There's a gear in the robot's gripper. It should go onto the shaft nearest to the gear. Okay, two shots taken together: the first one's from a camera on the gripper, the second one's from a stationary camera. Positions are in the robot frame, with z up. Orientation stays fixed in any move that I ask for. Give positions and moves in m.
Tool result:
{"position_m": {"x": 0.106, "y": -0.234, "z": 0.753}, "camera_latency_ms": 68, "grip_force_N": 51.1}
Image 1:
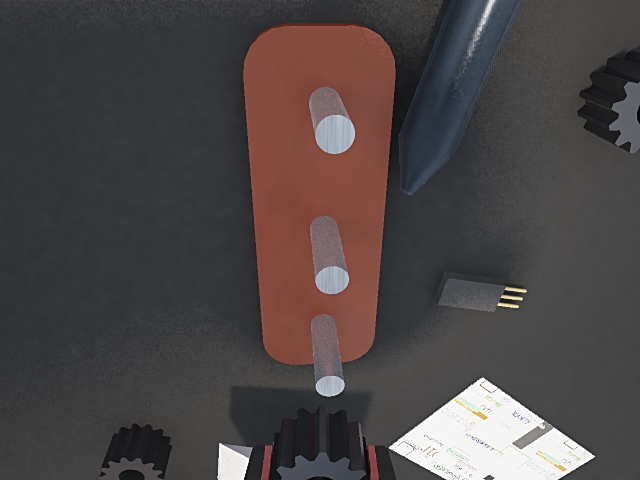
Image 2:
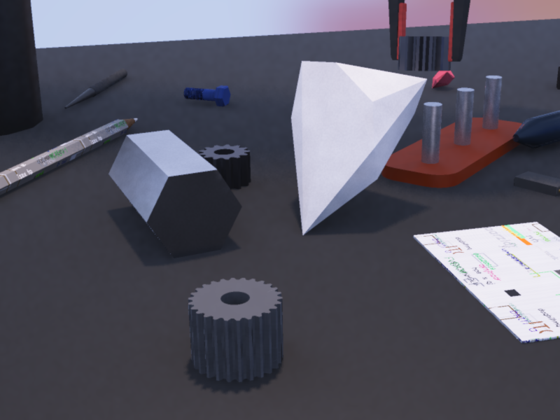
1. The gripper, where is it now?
{"x": 0.106, "y": -0.234, "z": 0.753}
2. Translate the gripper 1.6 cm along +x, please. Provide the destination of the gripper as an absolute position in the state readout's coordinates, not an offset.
{"x": 0.122, "y": -0.234, "z": 0.753}
